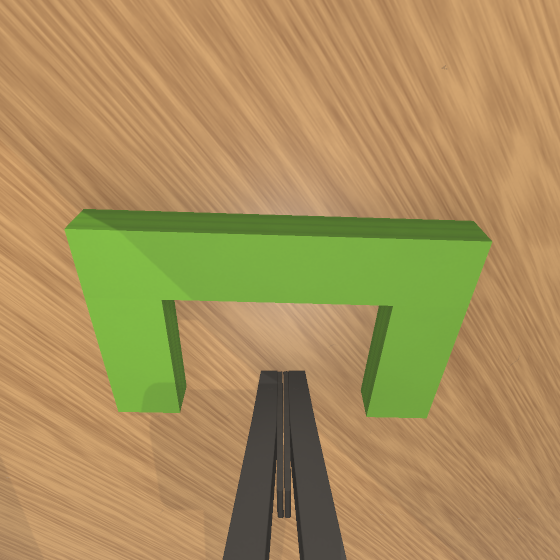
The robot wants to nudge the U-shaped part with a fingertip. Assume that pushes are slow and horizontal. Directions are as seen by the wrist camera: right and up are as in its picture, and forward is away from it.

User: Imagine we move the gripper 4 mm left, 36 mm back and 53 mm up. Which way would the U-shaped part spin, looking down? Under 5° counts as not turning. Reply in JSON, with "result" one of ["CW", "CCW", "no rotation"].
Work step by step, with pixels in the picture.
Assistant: The push goes from (283, 385) to (268, 220).
In the picture, it goes mostly up.
The center of mass is at (277, 307).
The push's line passes through the center of mass.
Pushing up, through the center of mass, slides it with almost no turn.
Answer: {"result": "no rotation"}
